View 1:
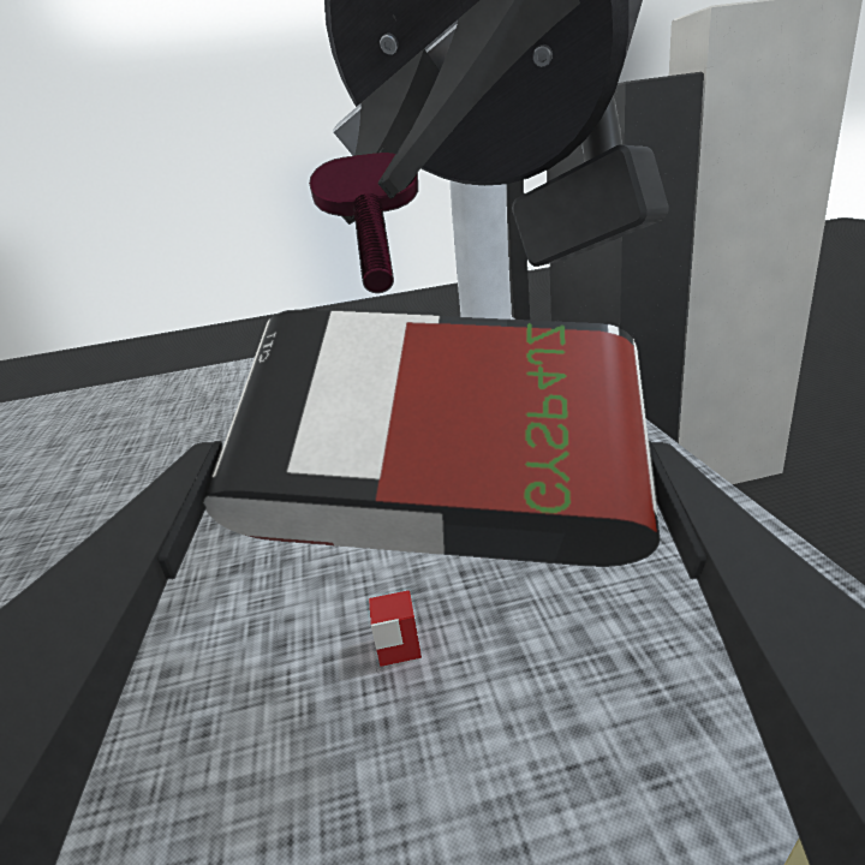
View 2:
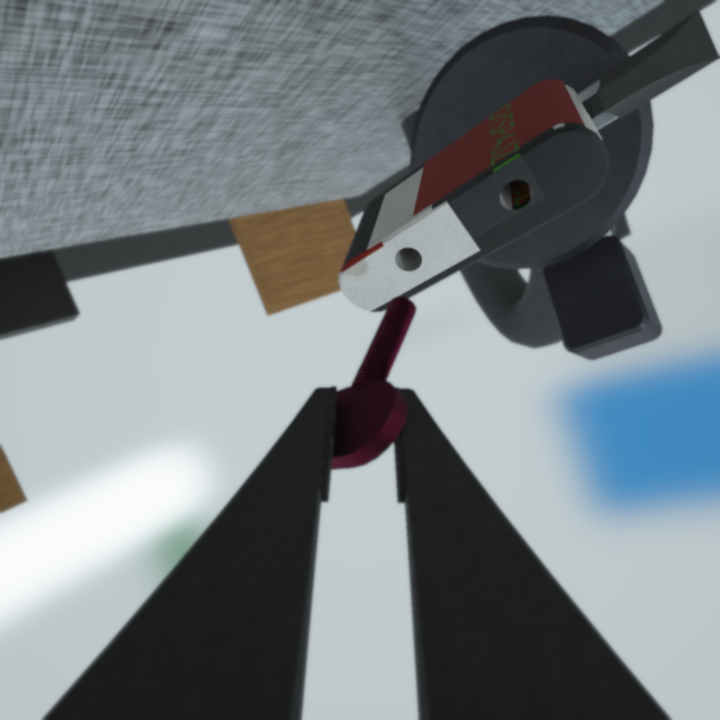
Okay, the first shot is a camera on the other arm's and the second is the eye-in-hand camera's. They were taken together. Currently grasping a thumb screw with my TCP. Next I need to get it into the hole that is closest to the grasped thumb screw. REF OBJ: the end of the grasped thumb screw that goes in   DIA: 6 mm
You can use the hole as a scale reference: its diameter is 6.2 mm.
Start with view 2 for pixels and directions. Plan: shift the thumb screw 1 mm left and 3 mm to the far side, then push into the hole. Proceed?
No. That move goes the wrong way. Tilt the thumb screw's back end 10° right and 10° to the near side, pivoting on its tip. Shift the thumb screw 1 mm left and 3 mm to the near side. Then push it straight in.
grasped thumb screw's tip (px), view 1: [378, 282]
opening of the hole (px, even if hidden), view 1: [379, 347]
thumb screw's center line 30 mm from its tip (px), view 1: [364, 185]
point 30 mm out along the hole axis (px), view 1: [401, 236]
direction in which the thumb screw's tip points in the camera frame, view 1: [0.15, 0.82, -0.55]
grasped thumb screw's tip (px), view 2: [403, 306]
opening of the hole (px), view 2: [408, 259]
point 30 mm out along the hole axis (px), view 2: [391, 344]
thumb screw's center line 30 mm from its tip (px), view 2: [351, 421]
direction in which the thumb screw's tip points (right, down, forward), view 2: [0.35, -0.74, 0.57]
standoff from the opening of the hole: 13 mm
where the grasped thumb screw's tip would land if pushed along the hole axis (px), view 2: [409, 273]
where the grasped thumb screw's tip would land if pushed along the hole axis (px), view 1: [366, 334]
